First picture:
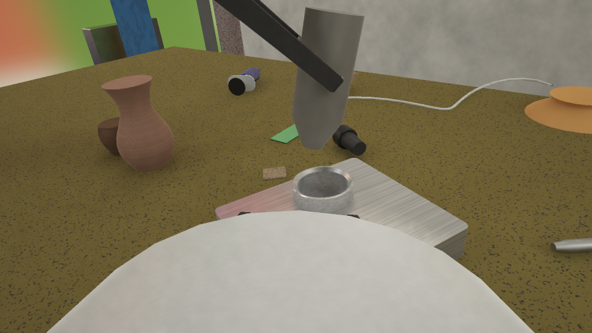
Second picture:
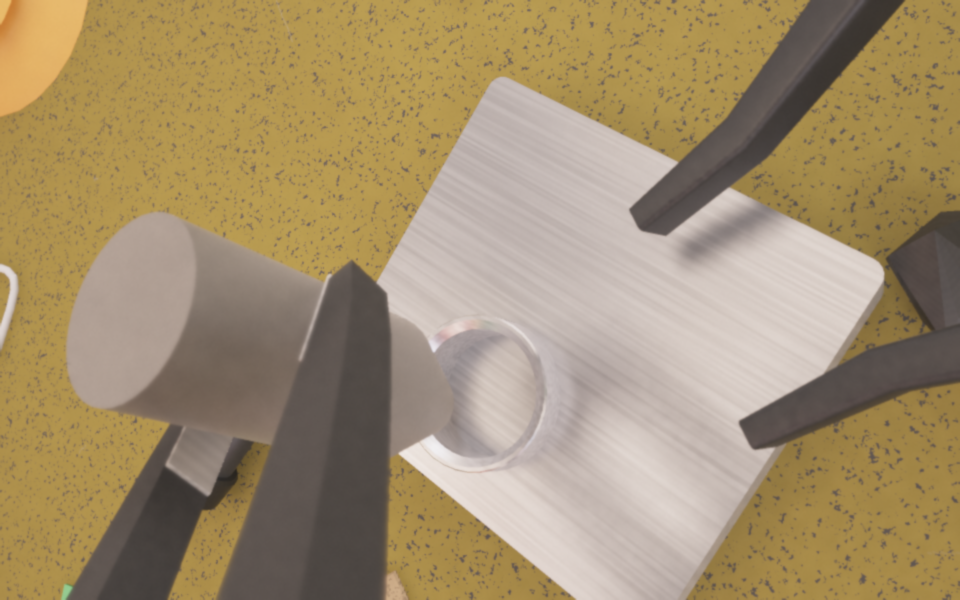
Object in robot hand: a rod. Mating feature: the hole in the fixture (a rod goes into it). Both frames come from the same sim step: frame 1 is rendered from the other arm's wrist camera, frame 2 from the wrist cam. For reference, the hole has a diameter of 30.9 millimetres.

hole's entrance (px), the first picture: (322, 181)
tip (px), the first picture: (312, 145)
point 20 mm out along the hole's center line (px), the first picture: (320, 151)
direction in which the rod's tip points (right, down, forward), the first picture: [-0.14, 0.89, 0.43]
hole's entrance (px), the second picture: (472, 392)
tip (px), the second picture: (429, 405)
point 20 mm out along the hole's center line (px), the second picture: (431, 388)
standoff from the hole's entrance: 24.6 mm
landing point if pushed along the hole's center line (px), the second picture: (480, 408)
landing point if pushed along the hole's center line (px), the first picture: (315, 181)

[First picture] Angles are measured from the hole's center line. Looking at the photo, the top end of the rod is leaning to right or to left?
right

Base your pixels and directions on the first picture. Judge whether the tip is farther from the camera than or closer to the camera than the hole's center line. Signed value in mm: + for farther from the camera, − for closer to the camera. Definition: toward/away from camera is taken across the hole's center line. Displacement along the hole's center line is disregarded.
-0.4

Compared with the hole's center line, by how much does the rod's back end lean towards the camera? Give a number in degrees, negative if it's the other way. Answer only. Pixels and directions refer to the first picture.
-4

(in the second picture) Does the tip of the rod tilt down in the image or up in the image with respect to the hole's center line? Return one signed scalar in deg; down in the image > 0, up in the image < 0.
9
